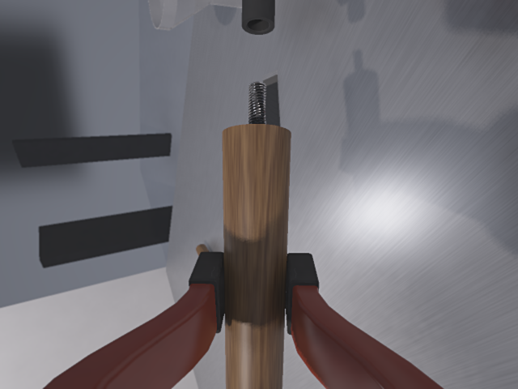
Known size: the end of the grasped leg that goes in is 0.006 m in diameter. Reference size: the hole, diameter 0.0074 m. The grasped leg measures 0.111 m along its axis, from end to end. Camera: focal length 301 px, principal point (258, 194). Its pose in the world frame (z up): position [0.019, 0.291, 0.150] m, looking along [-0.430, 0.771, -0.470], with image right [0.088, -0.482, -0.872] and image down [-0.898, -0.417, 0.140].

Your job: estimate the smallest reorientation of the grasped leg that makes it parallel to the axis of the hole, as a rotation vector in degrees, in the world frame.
[0, -2, -4]

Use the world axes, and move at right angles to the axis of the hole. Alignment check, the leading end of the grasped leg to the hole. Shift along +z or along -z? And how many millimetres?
0 mm

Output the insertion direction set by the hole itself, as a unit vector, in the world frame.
[0.90, 0.40, -0.15]

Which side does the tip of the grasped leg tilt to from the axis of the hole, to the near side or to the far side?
Far side

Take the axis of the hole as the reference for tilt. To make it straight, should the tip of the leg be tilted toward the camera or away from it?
The tip should be tilted 4.0° toward the camera.

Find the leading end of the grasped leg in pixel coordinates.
(257, 84)

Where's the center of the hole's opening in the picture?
(258, 26)

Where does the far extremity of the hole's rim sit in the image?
(258, 32)

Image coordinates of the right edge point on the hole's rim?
(269, 26)

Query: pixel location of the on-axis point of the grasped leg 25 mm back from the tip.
(256, 157)

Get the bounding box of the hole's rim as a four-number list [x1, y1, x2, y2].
[247, 20, 269, 32]

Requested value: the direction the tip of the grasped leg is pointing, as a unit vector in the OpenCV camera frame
[0.01, -1.00, 0.06]

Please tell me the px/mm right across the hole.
2.9

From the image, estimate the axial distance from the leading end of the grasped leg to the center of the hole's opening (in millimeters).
20

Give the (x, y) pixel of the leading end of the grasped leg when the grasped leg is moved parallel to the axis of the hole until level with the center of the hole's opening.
(258, 26)
